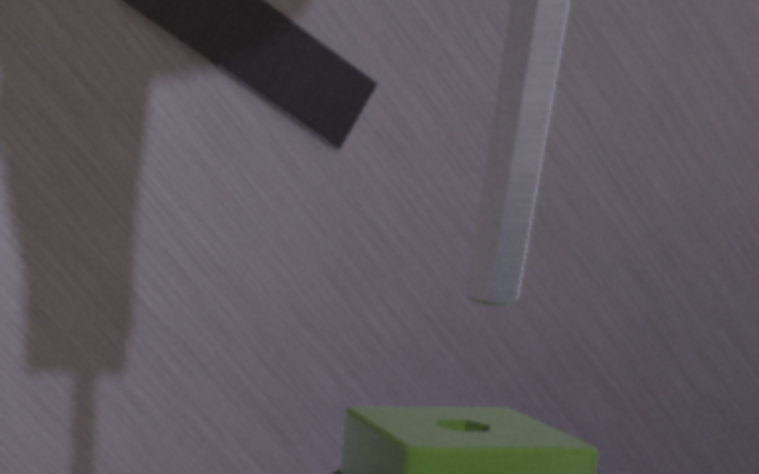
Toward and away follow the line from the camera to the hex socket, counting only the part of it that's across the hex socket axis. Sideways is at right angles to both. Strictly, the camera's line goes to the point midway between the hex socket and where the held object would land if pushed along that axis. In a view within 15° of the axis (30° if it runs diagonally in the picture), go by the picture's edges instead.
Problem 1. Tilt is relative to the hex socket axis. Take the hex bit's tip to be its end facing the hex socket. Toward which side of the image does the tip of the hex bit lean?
Left
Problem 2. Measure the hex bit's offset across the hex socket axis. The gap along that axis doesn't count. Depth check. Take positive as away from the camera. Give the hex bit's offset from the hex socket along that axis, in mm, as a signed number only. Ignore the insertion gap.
-2
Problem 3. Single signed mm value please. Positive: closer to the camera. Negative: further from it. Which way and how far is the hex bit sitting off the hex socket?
2
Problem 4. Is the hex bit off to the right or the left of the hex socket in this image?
The right
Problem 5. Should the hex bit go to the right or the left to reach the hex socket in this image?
The left
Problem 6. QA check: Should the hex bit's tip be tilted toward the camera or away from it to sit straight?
The tip should be tilted 6.3° toward the camera.
